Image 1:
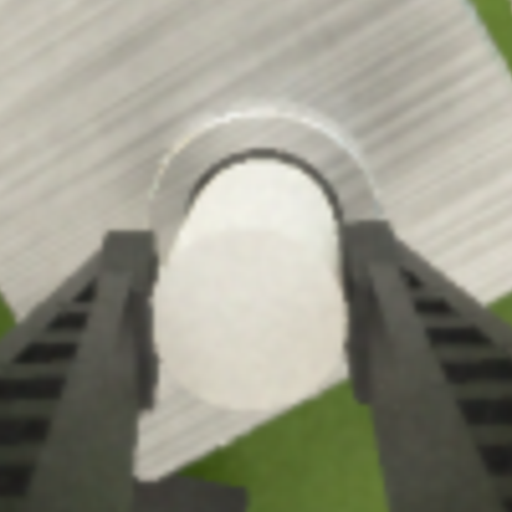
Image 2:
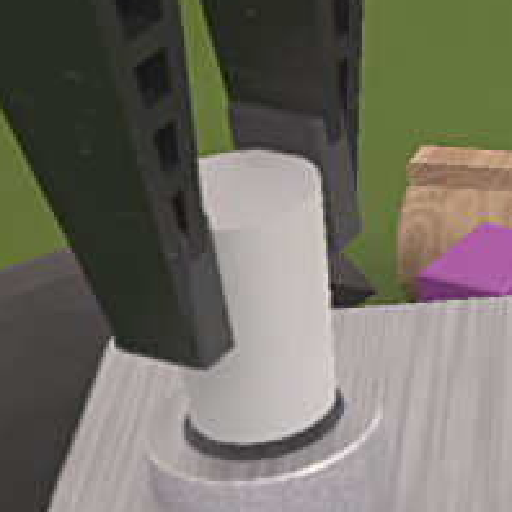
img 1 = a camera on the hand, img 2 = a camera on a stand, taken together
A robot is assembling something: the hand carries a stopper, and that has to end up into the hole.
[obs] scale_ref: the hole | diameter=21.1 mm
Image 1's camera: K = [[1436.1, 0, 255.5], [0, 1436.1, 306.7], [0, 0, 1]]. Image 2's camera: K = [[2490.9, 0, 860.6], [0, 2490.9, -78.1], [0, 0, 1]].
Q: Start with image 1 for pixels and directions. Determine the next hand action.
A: It's lined up and straight, so slide it straight in.
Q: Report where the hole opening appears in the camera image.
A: (263, 226)
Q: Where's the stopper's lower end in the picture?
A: (262, 229)
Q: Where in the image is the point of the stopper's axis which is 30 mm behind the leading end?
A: (248, 315)
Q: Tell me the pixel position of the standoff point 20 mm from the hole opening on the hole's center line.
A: (254, 279)
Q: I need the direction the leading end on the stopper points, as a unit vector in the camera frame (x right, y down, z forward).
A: [0.06, -0.37, 0.93]
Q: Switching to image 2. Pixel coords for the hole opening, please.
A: (263, 415)
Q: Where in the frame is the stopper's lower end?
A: (262, 402)
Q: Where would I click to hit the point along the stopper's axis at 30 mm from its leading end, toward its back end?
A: (234, 200)
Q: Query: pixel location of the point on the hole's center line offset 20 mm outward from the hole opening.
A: (245, 282)
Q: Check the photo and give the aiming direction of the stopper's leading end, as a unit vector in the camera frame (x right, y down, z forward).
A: [0.03, 0.93, 0.37]
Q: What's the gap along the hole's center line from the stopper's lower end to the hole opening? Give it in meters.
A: 0.0020 m
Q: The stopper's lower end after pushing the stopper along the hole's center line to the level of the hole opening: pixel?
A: (264, 415)
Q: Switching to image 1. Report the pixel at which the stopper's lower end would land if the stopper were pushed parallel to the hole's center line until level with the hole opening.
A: (263, 225)
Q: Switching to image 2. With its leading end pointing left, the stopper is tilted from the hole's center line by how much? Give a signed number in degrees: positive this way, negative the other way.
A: 0
